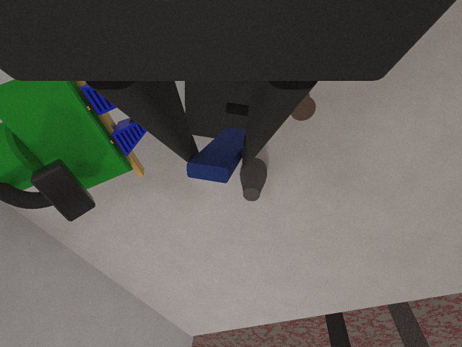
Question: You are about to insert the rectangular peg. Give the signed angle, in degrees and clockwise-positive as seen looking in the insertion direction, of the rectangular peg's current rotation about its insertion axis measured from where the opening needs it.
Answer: -5.4°

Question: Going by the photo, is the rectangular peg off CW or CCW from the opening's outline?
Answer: It's off 5.4° CCW.

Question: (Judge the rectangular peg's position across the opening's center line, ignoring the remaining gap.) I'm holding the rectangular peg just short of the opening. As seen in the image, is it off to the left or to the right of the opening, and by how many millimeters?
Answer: To the right, 8 mm

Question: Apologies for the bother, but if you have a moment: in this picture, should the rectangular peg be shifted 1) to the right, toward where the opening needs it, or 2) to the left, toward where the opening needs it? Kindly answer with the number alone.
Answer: 2

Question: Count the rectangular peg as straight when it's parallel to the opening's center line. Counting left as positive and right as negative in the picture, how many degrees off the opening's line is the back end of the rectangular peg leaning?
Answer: 9.2°

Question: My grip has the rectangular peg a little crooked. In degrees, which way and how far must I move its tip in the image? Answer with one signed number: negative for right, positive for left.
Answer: 9.2°

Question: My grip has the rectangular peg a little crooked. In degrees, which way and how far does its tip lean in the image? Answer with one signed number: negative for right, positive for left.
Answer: -9.2°

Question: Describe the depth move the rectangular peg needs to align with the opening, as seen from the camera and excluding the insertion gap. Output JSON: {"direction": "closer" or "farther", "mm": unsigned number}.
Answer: {"direction": "closer", "mm": 5}

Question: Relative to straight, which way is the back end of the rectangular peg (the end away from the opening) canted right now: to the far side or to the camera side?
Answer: Camera side
